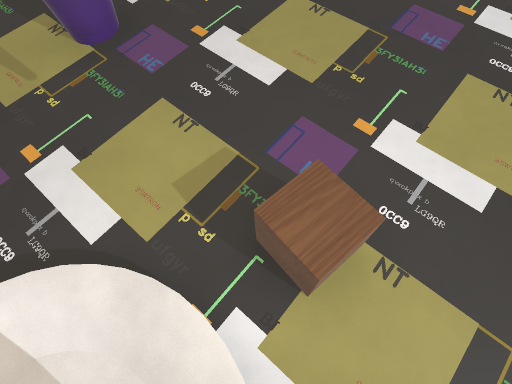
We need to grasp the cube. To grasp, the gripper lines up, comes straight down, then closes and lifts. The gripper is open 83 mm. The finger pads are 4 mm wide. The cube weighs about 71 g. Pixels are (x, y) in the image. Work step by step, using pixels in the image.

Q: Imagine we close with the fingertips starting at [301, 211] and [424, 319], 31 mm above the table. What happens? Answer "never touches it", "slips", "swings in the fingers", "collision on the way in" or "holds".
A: Way in: a finger hits the cube at [295, 194].
Answer: collision on the way in
